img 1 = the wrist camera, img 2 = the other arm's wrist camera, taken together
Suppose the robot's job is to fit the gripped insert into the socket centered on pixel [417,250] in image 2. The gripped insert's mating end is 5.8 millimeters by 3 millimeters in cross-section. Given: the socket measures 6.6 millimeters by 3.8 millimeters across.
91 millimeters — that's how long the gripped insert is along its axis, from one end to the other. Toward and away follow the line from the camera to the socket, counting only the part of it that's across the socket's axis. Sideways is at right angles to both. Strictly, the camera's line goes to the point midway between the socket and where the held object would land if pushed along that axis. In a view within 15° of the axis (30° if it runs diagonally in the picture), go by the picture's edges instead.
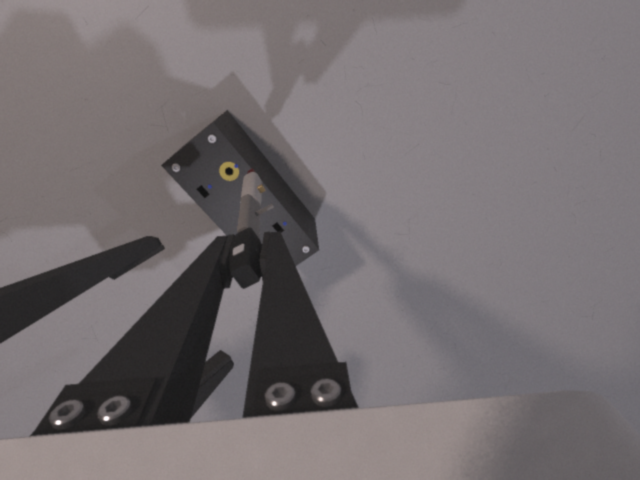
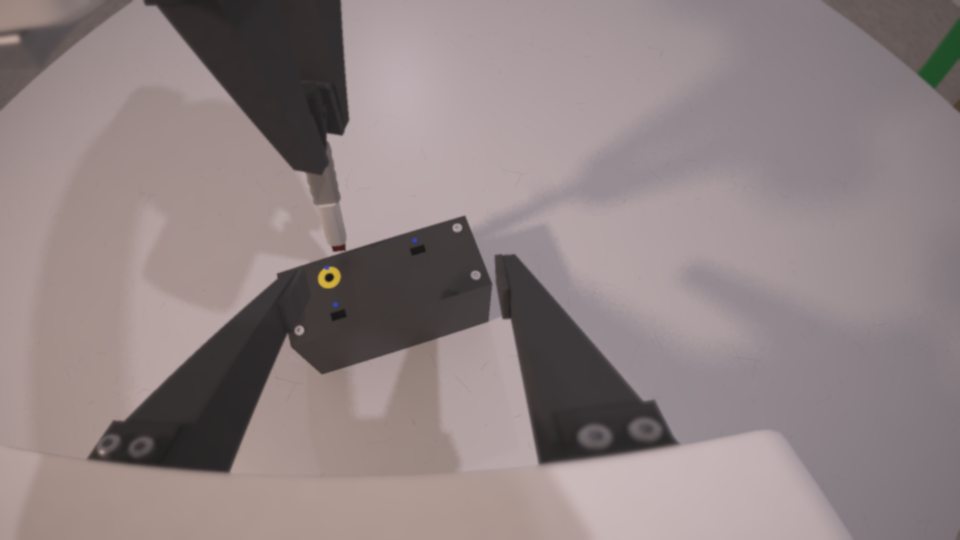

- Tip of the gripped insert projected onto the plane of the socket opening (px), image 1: [253, 171]
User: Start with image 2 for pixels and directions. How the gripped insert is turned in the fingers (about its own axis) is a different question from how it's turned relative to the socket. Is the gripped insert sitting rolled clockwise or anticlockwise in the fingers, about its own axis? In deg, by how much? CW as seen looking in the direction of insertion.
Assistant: 24° anticlockwise
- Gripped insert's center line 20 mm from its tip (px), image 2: [333, 223]
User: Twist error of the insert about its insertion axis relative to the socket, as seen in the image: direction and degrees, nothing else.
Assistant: clockwise 9°
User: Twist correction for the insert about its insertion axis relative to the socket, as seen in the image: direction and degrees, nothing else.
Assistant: counterclockwise 9°
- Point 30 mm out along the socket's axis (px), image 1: [276, 252]
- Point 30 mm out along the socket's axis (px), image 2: [410, 213]
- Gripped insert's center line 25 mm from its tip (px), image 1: [251, 193]
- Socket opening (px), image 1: [278, 228]
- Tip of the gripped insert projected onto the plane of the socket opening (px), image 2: [341, 252]
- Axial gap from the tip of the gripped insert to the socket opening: 4.1 mm
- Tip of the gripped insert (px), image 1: [253, 174]
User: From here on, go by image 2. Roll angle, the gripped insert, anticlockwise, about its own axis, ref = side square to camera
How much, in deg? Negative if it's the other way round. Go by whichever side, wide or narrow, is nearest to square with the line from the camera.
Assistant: -10
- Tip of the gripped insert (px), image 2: [339, 248]
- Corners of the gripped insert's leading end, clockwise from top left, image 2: [332, 246], [345, 244], [346, 250], [332, 252]
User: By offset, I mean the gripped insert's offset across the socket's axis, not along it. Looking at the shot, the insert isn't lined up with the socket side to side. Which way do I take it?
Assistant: Right
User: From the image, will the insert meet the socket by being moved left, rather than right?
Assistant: No
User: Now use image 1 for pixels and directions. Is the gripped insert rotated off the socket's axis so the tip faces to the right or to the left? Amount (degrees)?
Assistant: 4° left
